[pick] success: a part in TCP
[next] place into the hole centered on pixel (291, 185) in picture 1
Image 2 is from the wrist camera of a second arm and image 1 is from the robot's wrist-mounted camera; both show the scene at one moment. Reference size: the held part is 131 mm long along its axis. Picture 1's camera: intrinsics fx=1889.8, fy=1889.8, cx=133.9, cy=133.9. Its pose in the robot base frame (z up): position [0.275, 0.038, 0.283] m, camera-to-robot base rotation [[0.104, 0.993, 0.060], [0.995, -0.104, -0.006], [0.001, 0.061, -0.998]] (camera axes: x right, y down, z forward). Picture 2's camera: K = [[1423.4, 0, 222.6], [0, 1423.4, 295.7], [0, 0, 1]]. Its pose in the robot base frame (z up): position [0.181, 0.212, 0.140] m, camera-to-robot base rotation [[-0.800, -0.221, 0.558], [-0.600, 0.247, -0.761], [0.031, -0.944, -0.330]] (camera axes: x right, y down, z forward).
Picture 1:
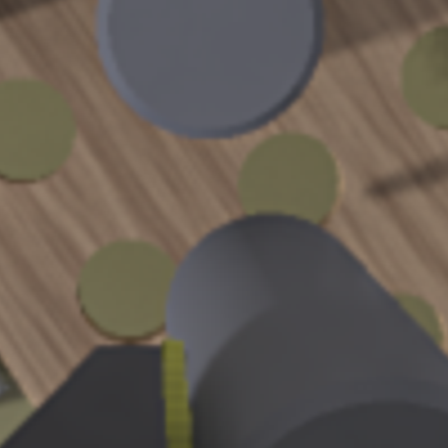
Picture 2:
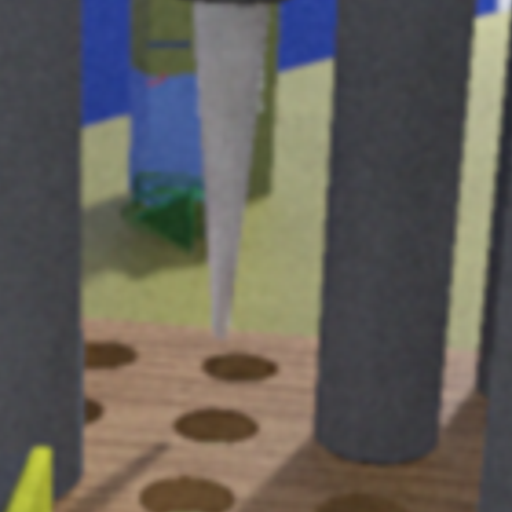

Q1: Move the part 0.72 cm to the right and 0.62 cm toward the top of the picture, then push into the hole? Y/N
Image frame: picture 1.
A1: Yes. It's already straight, so go ahead.
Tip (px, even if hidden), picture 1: (236, 245)
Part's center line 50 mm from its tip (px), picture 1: (267, 311)
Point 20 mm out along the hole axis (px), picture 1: (306, 200)
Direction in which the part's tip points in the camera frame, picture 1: [0.00, -0.06, 1.00]
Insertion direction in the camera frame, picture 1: [0.00, -0.06, 1.00]
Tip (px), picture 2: (220, 336)
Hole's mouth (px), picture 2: (215, 426)
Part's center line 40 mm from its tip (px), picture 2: (229, 78)
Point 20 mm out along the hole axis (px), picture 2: (219, 300)
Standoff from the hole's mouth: 1.07 cm
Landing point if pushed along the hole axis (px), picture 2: (218, 400)
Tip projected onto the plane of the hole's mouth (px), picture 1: (232, 235)
